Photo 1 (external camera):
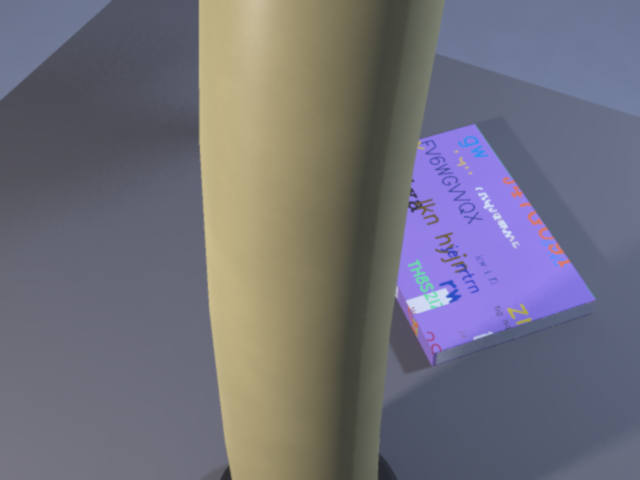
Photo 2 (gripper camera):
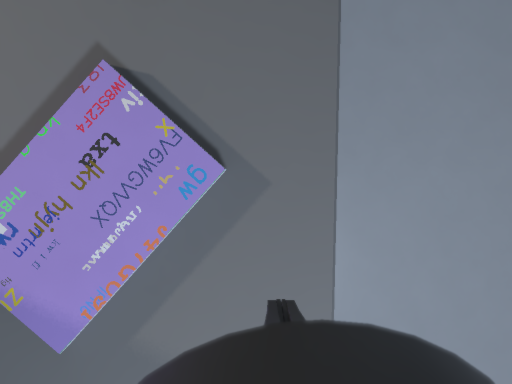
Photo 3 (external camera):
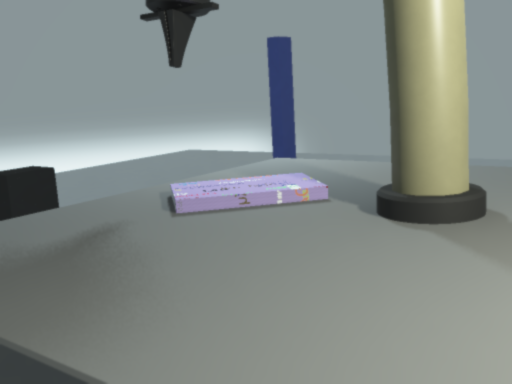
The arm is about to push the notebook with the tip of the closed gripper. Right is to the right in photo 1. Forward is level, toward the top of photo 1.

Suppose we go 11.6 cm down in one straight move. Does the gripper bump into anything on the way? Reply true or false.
false
